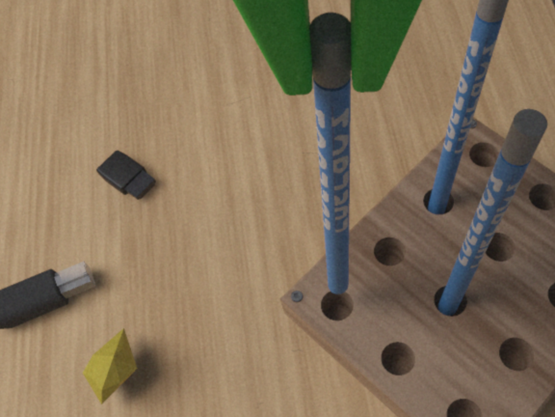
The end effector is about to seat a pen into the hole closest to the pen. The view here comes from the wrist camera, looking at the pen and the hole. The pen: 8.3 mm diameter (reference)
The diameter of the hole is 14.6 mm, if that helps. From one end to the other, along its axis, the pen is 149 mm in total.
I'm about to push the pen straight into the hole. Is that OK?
Yes. It's lined up and straight, so slide it straight in.
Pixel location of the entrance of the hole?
(337, 305)
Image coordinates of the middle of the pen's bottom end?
(338, 294)
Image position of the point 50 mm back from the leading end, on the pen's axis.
(337, 242)
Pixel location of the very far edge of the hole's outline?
(336, 289)
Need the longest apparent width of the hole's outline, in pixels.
33 px
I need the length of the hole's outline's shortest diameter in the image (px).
31 px
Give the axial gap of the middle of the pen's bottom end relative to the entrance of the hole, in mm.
13.6 mm
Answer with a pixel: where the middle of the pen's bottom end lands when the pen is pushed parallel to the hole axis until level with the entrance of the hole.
(339, 305)
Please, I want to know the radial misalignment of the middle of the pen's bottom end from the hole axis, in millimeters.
0.9 mm
